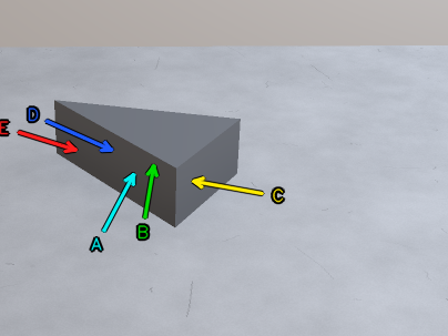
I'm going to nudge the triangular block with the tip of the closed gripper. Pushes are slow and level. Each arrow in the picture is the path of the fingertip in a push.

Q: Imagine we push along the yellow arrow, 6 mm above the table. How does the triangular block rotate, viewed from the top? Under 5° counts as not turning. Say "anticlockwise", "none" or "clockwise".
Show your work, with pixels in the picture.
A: The push goes from (261, 193) to (193, 181).
In the picture, it goes mostly left.
The center of mass is at (154, 155). Projected to the push's height, it's at (154, 174).
The push's line passes through the center of mass.
Pushing left, through the center of mass, slides it with almost no turn.
Answer: none
